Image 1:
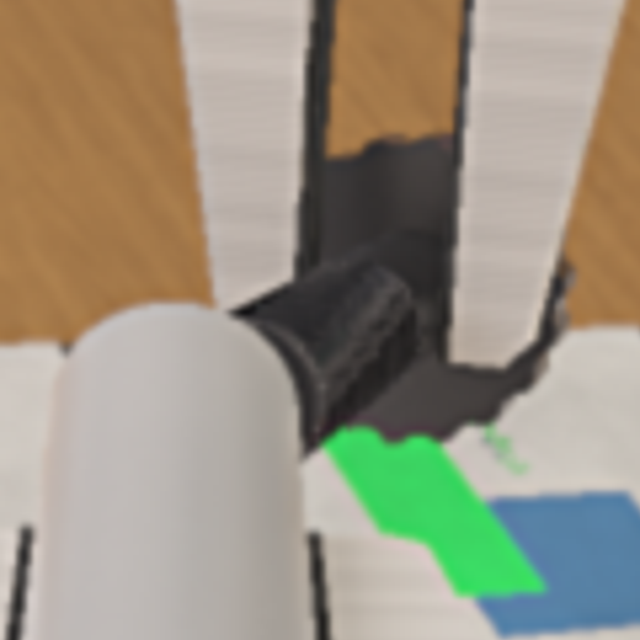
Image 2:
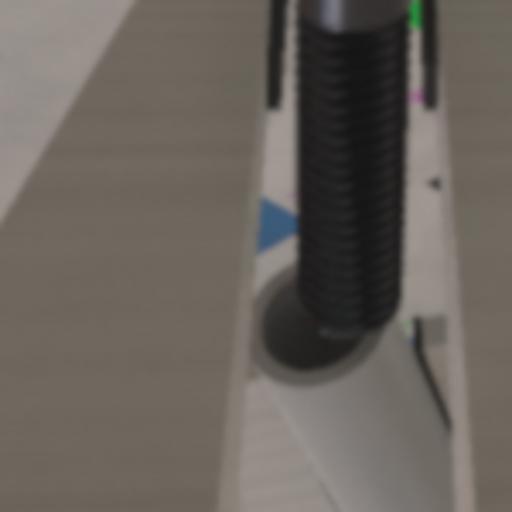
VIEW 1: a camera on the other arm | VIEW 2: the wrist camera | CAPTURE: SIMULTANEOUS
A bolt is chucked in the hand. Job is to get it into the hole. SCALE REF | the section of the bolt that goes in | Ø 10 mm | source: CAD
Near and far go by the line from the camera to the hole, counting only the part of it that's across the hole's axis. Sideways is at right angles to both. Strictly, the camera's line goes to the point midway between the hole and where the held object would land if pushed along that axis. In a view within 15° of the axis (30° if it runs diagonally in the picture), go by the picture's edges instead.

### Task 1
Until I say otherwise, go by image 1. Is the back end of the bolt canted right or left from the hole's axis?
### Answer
right
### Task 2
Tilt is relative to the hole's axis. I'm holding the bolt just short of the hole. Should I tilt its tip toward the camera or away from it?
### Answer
Away from the camera.
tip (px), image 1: (238, 402)
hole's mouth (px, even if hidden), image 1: (173, 417)
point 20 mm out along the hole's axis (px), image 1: (176, 276)
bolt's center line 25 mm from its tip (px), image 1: (327, 345)
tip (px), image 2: (349, 302)
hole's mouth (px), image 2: (316, 318)
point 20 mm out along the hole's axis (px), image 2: (255, 199)
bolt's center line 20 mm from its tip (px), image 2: (352, 127)
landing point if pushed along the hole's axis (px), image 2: (354, 312)
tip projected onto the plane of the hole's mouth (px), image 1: (239, 416)
